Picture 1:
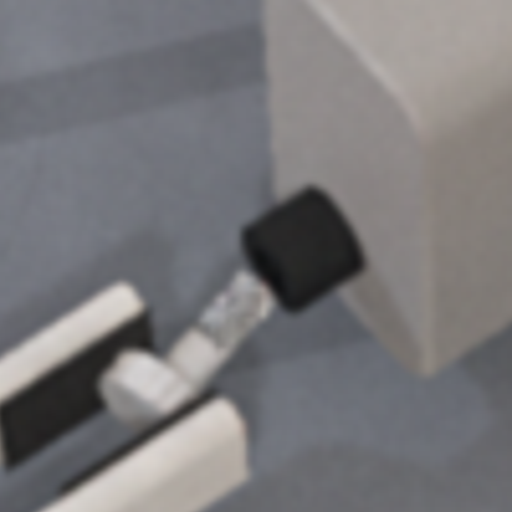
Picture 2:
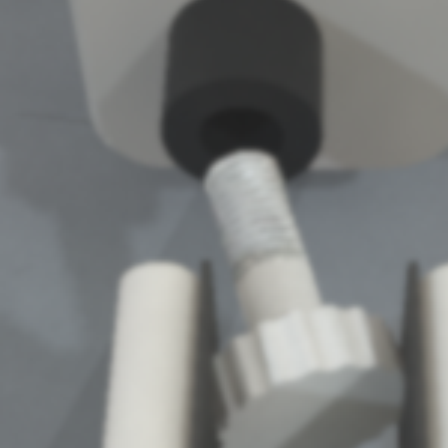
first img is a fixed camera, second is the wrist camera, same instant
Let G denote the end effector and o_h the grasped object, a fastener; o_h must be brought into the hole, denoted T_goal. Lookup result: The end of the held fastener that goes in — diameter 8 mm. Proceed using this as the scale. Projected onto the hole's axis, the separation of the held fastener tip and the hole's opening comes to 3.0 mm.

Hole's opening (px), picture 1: [269, 271]
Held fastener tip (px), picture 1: [255, 289]
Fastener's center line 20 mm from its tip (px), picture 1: [182, 374]
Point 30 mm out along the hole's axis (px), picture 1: [124, 365]
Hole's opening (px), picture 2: [241, 136]
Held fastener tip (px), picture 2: [241, 175]
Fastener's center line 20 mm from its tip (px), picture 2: [289, 330]
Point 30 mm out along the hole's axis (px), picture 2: [231, 374]
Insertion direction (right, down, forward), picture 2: [0.00, -0.82, 0.57]
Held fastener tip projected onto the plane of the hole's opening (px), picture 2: [242, 154]
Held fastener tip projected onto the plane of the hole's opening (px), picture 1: [270, 279]
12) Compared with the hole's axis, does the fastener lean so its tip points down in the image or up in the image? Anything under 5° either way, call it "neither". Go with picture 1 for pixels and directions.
Up
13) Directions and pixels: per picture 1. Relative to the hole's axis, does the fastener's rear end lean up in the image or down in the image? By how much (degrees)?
15° down
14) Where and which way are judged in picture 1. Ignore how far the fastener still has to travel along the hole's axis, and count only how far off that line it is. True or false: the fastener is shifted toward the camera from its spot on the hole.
False
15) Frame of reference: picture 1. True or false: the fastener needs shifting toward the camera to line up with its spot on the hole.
True
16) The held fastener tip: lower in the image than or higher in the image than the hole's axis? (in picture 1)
Lower
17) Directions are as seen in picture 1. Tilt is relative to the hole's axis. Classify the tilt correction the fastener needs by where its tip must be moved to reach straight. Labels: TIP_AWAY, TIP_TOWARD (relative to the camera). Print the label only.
TIP_TOWARD
